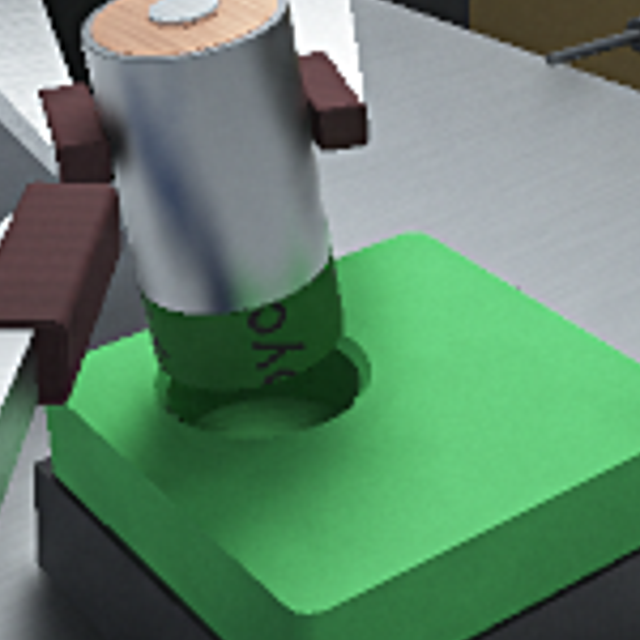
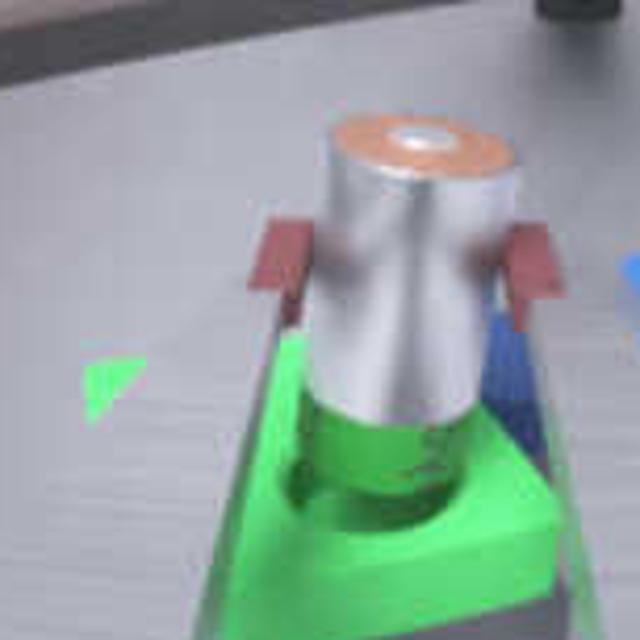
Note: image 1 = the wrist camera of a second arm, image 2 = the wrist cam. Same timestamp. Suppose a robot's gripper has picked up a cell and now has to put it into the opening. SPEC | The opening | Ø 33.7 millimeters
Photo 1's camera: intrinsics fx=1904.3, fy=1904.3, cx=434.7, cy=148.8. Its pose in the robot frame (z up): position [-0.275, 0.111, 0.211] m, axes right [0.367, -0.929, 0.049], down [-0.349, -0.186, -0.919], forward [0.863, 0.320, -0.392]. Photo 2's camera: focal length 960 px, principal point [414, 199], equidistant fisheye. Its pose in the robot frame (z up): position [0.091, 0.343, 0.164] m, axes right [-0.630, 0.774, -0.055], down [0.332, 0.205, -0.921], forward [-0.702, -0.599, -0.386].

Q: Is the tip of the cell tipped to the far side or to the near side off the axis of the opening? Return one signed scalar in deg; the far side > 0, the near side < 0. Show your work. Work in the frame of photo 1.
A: Tip at [250, 335]
50 mm back along its center line: [197, 76]
If it were straight, that would be at [231, 69]
The difference has a component of 3.0 px to the near side
At about 2.48 px/mm, that's 3.0 / 2.48 = 1.2 mm
Its back end leans asin(1.2 / 50) = 1° that way, so its tip points to the far side
So: +1

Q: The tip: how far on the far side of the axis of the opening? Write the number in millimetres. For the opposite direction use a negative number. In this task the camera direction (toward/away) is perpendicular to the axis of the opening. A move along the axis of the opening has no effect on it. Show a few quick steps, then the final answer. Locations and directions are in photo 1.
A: Photo 1: tip at [250, 335], opening at [263, 375]
Photo 2: tip at [379, 442], opening at [370, 473]
Let g be the gap along the axis, d the offset away from photo 1's camera, and s the offset to the right in photo 1
s ≈ -1.9 mm
In photo 1 it looks 7.0 mm out along the axis: 0.84 g + 0.54 d = 7.0
In photo 2 it looks 6.0 mm out along the axis: 0.79 g - 0.59 d + 0.14 s = 6.0
Solving: g = 8.1 mm, d = 0.3 mm
So: +0.3

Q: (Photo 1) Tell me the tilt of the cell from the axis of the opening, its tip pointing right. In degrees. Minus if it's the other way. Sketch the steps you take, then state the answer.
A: Tip at [250, 335]
50 mm back along its center line: [197, 76]
If it were straight, that would be at [231, 69]
The difference has a component of 34.6 px left
At about 6.28 px/mm, that's 34.6 / 6.28 = 5.5 mm
Its back end leans asin(5.5 / 50) = 6° that way, so its tip points right
So: +6
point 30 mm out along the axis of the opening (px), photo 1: [253, 223]
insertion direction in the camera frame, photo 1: [0.02, 0.90, 0.44]
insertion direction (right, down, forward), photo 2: [-0.02, 0.93, 0.36]
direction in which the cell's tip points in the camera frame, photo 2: [-0.13, 0.93, 0.35]
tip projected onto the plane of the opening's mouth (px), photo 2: [379, 475]
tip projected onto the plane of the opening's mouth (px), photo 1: [252, 375]

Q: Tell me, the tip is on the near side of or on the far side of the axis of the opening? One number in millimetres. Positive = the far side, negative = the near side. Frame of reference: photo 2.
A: -0.7

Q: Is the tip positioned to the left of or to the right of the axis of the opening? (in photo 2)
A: right

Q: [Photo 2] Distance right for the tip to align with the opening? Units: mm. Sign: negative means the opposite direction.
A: -1.8
